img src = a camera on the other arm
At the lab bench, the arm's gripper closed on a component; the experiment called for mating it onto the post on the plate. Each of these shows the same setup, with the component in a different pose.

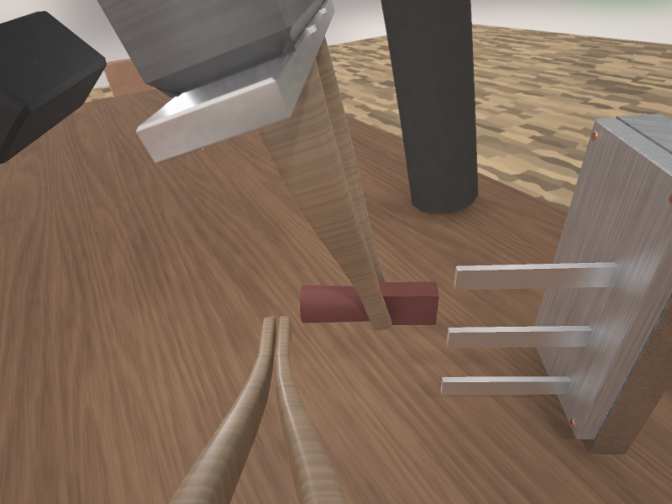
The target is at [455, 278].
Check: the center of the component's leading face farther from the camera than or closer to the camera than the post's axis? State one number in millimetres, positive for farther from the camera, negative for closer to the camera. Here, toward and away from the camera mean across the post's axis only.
-13
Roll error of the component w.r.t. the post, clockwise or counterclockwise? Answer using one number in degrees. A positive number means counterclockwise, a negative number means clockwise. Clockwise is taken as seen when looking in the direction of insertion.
0
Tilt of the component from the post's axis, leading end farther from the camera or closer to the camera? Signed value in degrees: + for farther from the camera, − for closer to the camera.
0
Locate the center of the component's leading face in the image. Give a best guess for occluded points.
[435, 303]
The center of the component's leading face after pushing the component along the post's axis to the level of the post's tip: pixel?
[463, 303]

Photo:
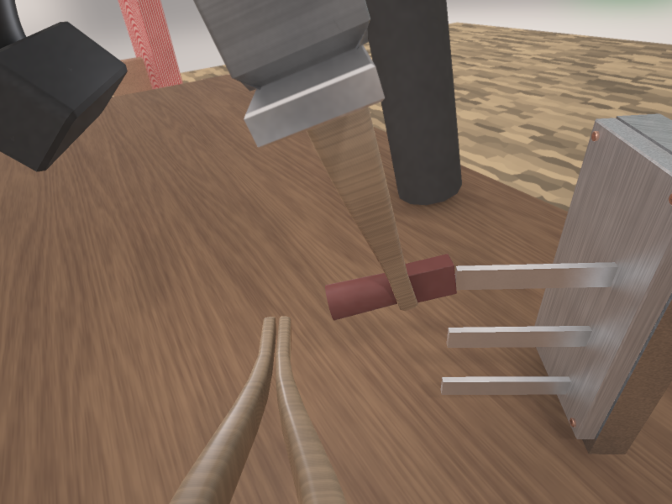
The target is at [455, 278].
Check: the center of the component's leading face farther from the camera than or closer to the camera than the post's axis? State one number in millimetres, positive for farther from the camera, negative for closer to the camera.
-4
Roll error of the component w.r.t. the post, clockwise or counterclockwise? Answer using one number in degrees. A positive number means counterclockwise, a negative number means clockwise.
0
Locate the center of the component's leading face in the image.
[452, 273]
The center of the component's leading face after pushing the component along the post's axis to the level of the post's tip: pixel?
[457, 273]

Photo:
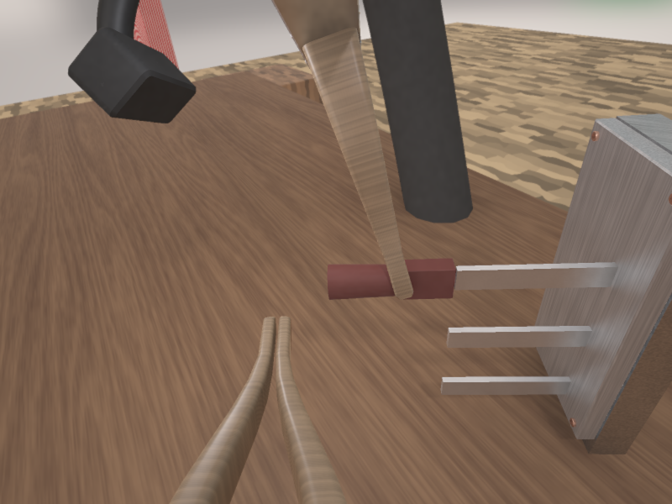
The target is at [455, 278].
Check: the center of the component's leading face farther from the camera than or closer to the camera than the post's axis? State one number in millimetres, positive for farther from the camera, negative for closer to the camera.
0
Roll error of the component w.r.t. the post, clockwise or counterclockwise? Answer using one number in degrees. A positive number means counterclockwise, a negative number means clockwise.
0
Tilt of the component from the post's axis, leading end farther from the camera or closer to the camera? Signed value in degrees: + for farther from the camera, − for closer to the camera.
0
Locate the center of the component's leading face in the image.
[452, 278]
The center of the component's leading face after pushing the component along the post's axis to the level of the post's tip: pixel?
[455, 278]

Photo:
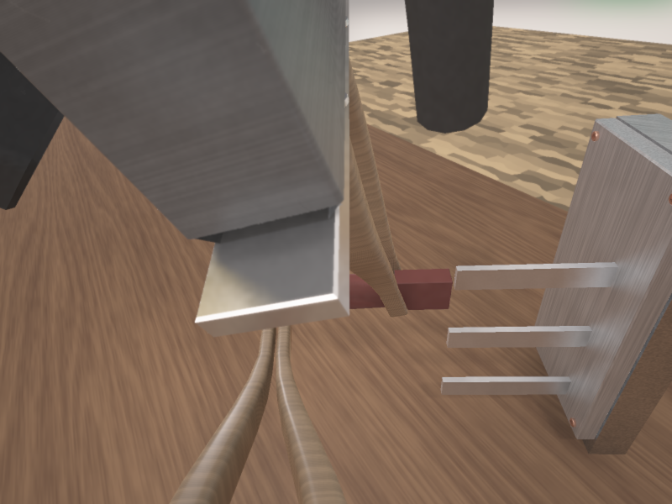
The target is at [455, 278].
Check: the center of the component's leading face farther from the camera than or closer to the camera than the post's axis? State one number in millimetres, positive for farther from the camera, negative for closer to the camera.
-5
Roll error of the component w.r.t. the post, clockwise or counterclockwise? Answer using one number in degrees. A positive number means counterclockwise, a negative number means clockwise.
-4
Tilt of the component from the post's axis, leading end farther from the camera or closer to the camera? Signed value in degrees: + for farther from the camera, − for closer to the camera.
0
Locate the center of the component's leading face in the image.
[449, 289]
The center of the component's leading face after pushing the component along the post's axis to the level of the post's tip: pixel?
[458, 288]

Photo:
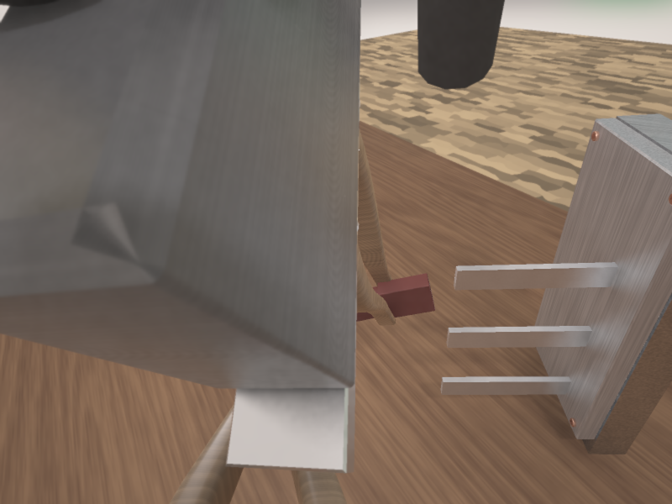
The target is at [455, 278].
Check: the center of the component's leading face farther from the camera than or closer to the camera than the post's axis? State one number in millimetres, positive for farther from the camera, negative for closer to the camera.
5
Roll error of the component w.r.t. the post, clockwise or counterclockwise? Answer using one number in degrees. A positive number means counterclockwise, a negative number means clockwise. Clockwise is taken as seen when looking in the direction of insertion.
-2
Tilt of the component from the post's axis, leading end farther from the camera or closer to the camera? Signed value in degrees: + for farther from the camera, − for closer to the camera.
-9
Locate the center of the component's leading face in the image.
[431, 292]
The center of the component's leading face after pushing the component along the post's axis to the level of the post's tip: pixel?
[453, 291]

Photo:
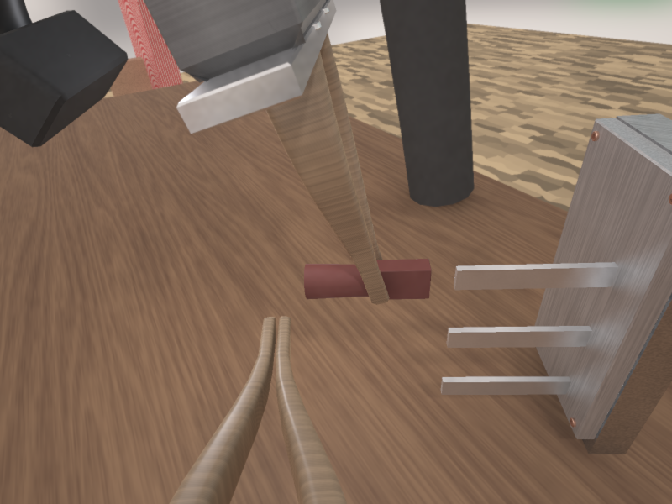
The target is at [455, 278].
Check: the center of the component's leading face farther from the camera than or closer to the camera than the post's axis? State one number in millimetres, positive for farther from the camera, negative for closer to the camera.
0
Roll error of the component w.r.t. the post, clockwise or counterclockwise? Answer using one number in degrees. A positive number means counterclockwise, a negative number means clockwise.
0
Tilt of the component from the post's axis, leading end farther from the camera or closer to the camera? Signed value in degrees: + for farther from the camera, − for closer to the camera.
0
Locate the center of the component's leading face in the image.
[429, 278]
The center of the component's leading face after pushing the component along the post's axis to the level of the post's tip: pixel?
[455, 278]

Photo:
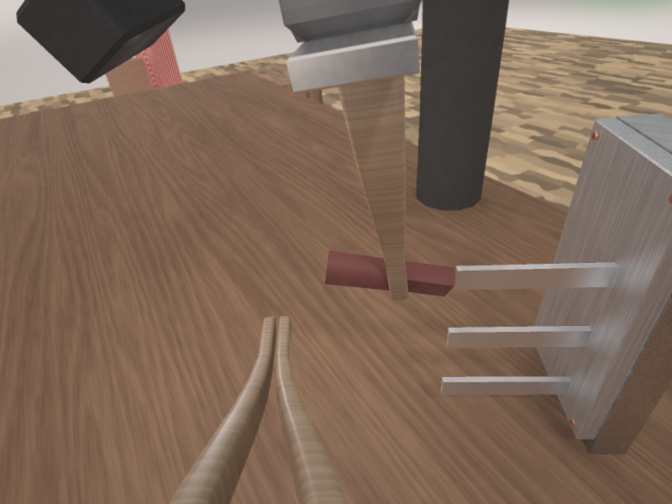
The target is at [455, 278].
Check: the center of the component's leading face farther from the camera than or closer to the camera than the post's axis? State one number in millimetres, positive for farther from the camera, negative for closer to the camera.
1
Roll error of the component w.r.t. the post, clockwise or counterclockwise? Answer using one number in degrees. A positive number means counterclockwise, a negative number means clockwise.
-32
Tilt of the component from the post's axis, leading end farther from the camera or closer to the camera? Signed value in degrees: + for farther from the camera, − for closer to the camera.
3
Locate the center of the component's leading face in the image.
[449, 282]
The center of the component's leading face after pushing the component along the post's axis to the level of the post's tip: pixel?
[455, 282]

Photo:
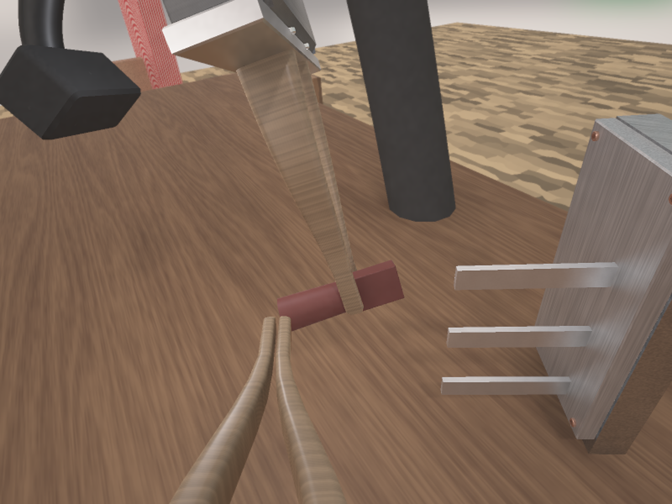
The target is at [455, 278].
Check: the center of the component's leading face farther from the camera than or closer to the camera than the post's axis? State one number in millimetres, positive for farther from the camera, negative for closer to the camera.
2
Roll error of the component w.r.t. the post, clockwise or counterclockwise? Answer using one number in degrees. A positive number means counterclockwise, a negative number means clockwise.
17
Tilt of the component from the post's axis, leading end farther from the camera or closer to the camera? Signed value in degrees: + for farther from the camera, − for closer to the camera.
2
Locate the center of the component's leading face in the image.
[398, 278]
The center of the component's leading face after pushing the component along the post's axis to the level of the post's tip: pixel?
[454, 277]
